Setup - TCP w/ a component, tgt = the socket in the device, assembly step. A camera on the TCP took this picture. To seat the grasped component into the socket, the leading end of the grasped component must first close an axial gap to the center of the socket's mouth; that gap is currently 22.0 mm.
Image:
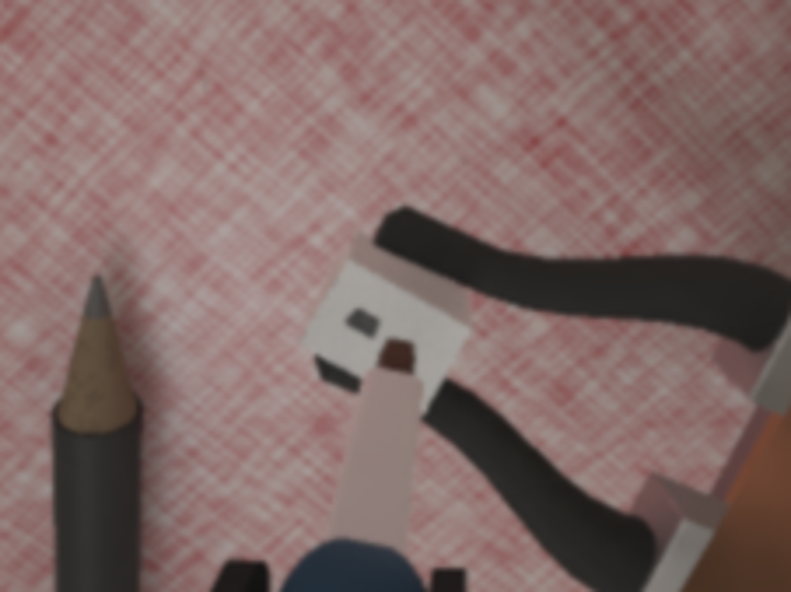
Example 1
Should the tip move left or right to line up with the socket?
Left

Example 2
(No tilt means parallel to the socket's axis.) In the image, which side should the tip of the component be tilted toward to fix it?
Left

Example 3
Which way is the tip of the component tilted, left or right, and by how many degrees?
Right, 2.8 degrees

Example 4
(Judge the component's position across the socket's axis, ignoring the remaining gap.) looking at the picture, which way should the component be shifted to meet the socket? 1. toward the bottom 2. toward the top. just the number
1

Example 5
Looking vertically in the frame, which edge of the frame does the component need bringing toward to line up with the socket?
The bottom edge

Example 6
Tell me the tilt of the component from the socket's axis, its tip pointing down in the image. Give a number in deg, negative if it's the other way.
-4.0

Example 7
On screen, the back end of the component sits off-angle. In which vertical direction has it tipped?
Down

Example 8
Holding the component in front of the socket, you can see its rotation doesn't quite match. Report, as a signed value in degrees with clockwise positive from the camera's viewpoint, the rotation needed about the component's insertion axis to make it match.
+17.3 degrees

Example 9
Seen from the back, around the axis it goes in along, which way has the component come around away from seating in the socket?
Counterclockwise

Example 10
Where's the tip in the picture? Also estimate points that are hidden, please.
[399, 348]

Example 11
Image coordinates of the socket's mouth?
[363, 322]

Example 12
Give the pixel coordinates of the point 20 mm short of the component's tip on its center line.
[385, 423]

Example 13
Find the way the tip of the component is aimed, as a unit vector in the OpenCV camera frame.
[-0.04, -0.17, 0.98]

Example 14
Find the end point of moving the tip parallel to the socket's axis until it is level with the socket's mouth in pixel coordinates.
[401, 300]

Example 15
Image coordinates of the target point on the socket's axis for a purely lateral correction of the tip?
[354, 374]
